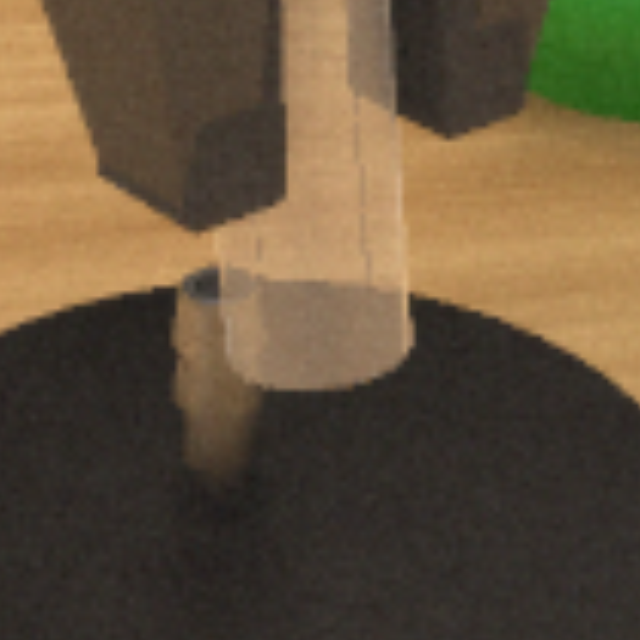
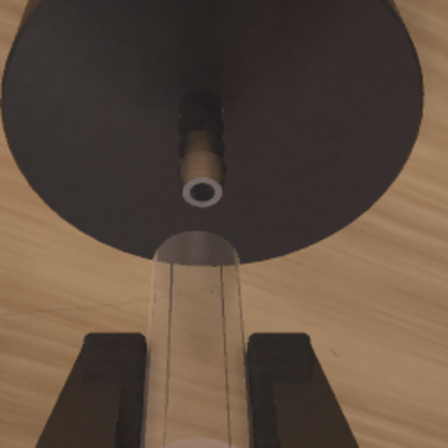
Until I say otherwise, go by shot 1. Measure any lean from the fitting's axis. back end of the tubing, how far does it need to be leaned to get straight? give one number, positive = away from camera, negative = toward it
-6.4°
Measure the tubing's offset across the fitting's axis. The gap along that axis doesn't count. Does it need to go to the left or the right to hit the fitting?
left
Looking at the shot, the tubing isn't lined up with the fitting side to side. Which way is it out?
Right
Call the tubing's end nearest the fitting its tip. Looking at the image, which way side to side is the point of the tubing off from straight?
Right
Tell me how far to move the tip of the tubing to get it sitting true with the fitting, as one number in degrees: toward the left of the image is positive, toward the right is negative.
4.9°
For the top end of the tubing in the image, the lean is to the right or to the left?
left
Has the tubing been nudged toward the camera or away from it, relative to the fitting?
Toward it
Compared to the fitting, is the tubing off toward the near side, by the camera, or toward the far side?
Toward the near side, 11 mm.
